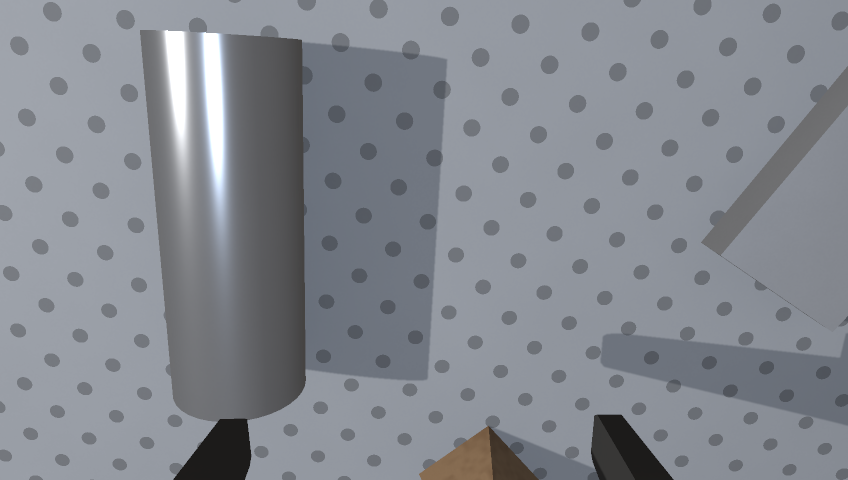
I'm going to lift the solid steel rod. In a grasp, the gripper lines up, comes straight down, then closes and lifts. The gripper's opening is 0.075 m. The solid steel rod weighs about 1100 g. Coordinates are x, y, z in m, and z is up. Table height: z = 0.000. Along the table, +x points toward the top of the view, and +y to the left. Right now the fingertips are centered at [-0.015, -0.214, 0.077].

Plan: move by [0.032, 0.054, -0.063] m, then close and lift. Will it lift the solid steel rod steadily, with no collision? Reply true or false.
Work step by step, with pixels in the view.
Open fingertips: [117, 220] and [364, 218]
Their height above the table: 0.014 m
Way in: clear.
The fingers overlap it by 0.027 m from their tips.
Width at the pads: 0.041 m
Once gripped, the pads press on it head-on.
Weight: about 1100 g
Center of mass: [233, 226], 0.000 m horizontally from the middle of where it's gripped
The pads can hold that.
Answer: true

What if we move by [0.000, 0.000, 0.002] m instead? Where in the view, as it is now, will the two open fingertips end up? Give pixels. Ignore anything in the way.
[248, 443] and [597, 439]

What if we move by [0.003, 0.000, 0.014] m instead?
[227, 469] and [615, 464]

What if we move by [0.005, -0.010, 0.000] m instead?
[291, 419] and [638, 415]

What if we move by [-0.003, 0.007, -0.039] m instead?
[265, 359] and [529, 356]

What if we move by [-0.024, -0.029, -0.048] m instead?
[394, 404] and [635, 401]

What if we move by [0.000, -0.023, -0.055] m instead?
[372, 325] and [614, 322]

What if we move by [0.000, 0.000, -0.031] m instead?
[281, 365] and [559, 362]
